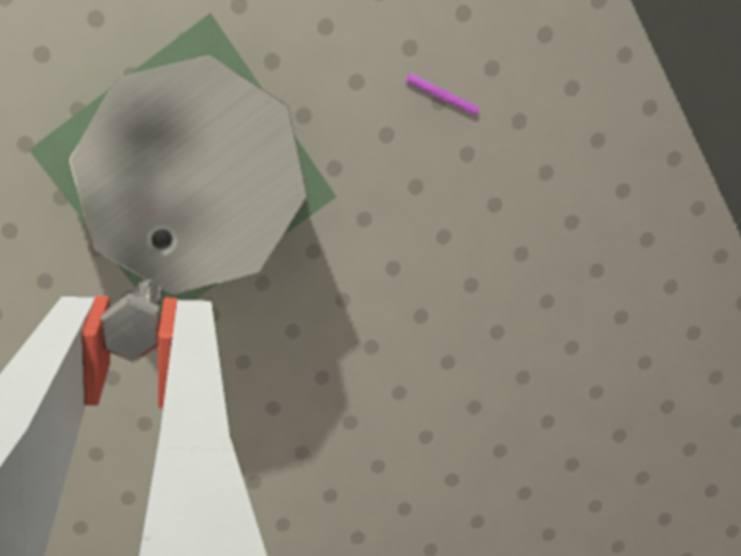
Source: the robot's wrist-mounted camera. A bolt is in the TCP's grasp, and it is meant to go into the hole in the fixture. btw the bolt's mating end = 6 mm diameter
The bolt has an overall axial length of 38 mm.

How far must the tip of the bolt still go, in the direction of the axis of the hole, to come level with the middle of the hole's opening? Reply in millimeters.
Unclear when looking along the axis: about 56 to 78 mm. A look from the side would settle it.
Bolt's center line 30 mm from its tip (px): (134, 321)
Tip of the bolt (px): (149, 292)
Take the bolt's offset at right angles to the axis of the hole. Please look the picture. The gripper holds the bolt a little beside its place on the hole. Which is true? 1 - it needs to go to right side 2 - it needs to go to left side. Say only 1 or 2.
1
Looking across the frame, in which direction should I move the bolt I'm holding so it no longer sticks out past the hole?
To the right.
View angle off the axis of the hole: 9°
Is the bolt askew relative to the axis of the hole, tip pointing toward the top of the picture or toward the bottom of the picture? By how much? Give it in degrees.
Down, 4°
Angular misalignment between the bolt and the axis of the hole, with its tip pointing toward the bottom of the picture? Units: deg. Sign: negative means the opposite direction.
4
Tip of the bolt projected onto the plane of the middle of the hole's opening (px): (149, 240)
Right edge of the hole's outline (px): (173, 240)
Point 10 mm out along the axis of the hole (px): (162, 245)
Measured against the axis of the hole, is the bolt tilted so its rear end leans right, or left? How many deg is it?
Left, 5°
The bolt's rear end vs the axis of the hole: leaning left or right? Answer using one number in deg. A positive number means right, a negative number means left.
-5
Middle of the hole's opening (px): (162, 240)
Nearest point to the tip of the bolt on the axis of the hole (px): (168, 291)
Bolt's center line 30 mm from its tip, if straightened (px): (149, 333)
